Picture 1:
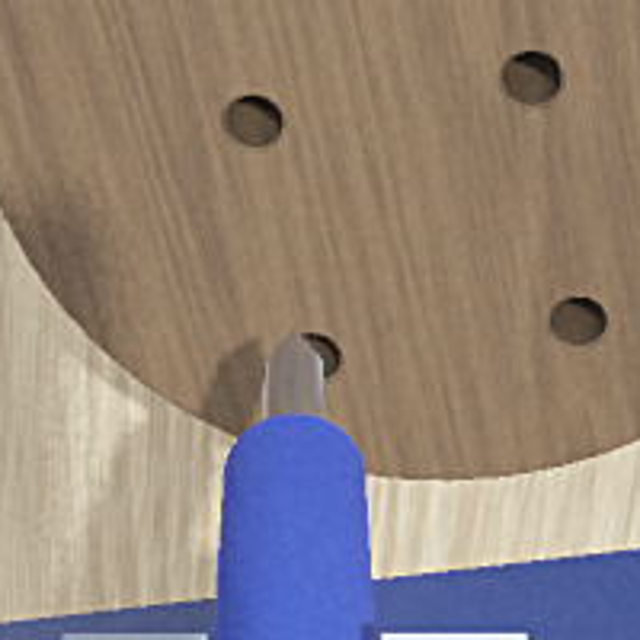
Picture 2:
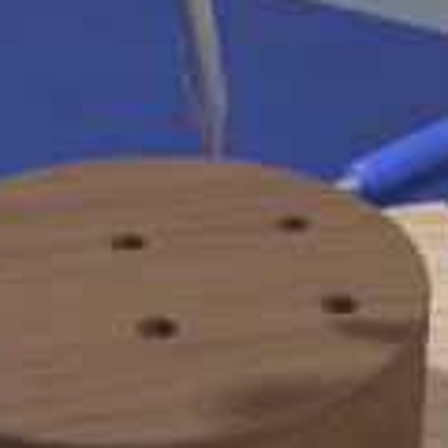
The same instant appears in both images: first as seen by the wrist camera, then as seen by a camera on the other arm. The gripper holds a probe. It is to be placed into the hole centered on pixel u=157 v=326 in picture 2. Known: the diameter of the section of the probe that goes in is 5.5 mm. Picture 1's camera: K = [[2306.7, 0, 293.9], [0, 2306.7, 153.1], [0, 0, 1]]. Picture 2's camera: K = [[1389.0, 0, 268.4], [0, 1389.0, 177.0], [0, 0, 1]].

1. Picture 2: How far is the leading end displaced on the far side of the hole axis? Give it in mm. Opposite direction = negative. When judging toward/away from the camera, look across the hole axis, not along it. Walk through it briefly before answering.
Picture 2: leading end at (216, 156), hole at (157, 326)
Picture 1: leading end at (294, 333), hole at (253, 123)
Let g be the gap along the axis, d the offset away from picture 2's camera, and s the offset to the right in picture 2
s ≈ 10.0 mm
In picture 2 it looks 25.5 mm out along the axis: 0.86 g + 0.51 d - 0.01 s = 25.5
In picture 1 it looks 9.0 mm across the axis (right is positive): 0.96 d + 0.27 s = 9.0
Solving: g = 25.9 mm, d = 6.6 mm
Answer: 6.6

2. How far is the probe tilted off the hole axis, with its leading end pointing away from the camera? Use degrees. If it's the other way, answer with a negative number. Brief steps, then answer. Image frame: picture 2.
Leading end at (216, 156)
20 mm back along its center line: (196, 31)
If it were straight, that would be at (213, 33)
The difference has a component of 4.5 px farther from the camera
At about 2.2 px/mm, that's 4.5 / 2.2 = 2.0 mm
Its back end leans asin(2.0 / 20) = 6° that way, so its leading end points closer to the camera
Answer: -6

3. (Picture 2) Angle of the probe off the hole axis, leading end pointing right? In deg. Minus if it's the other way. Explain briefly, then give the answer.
Leading end at (216, 156)
20 mm back along its center line: (196, 31)
If it were straight, that would be at (213, 33)
The difference has a component of 17.5 px left
At about 6.74 px/mm, that's 17.5 / 6.74 = 2.6 mm
Its back end leans asin(2.6 / 20) = 7° that way, so its leading end points right
Answer: 7
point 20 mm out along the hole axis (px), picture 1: (230, 213)
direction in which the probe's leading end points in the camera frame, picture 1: [0.00, -0.33, 0.94]
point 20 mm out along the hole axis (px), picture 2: (152, 212)
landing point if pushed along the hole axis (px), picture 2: (219, 303)
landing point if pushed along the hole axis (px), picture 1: (317, 207)
